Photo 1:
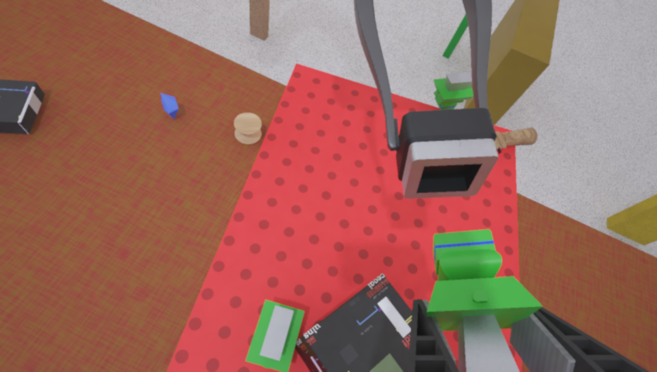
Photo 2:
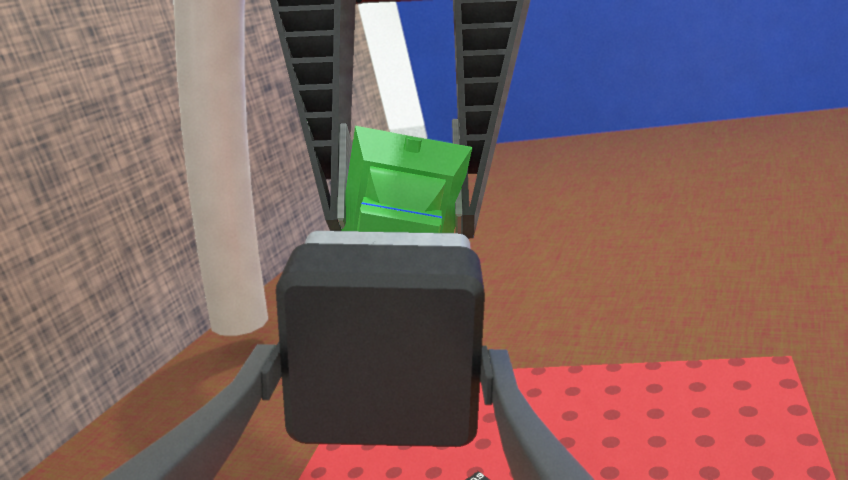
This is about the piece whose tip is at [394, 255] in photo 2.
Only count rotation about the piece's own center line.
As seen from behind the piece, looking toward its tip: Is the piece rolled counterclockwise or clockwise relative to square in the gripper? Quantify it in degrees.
Counterclockwise, 12.9°
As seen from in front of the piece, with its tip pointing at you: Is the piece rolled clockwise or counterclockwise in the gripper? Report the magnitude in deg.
Clockwise, 12.9°
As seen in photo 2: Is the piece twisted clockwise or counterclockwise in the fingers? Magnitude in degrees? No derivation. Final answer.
Clockwise, 12.9°
